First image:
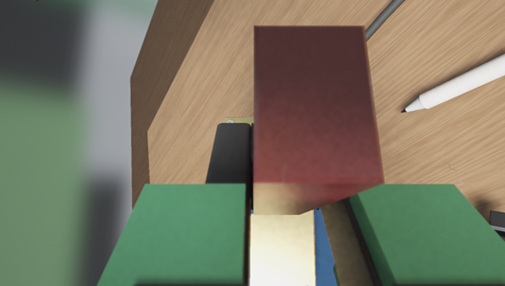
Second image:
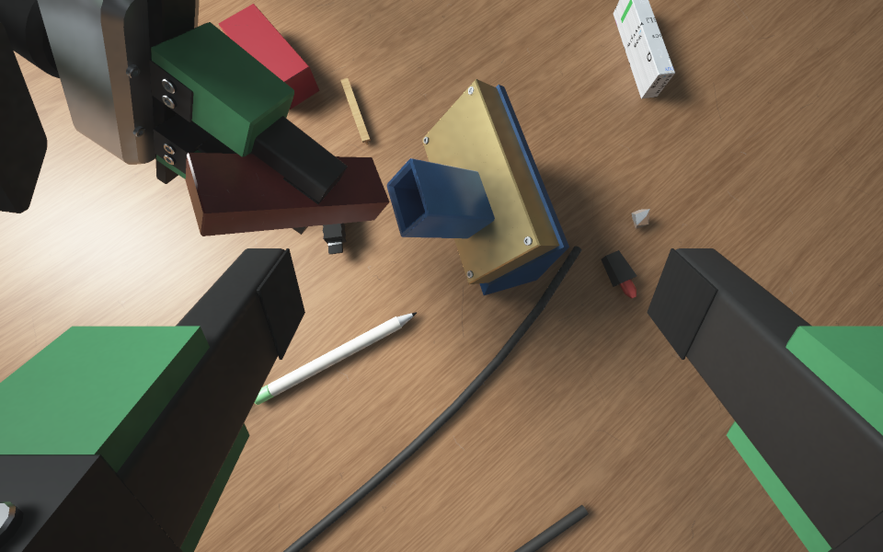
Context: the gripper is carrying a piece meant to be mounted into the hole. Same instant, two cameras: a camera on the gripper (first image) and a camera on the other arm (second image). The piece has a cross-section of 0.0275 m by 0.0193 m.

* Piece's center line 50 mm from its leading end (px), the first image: (289, 152)
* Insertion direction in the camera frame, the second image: [0.75, -0.05, 0.66]
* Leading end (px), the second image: (374, 189)
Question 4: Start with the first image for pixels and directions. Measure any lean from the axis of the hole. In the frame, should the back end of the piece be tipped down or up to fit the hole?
down
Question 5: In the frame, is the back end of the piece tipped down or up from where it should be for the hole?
up
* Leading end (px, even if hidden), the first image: (275, 182)
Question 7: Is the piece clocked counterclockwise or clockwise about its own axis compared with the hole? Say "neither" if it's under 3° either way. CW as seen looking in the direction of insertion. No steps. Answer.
neither
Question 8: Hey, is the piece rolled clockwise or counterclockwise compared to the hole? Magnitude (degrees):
Counterclockwise, 1°
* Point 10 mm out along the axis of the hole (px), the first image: (274, 174)
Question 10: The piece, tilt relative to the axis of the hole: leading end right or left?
Left
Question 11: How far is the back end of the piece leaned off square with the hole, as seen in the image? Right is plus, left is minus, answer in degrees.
4°
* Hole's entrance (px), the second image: (405, 198)
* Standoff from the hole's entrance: 19.7 mm
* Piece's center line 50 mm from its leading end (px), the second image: (281, 192)
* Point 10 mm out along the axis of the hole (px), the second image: (391, 197)
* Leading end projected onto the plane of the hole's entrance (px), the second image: (403, 193)
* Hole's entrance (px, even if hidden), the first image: (274, 176)
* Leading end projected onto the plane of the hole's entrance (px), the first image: (275, 184)
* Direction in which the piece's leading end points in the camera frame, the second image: [0.76, -0.18, 0.63]
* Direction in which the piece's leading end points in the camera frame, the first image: [0.00, 0.29, 0.96]
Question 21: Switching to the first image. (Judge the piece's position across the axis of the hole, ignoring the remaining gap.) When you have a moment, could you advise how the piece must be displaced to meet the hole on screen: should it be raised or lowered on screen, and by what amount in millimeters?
Raised, 4.1 mm
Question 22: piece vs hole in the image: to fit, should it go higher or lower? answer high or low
high
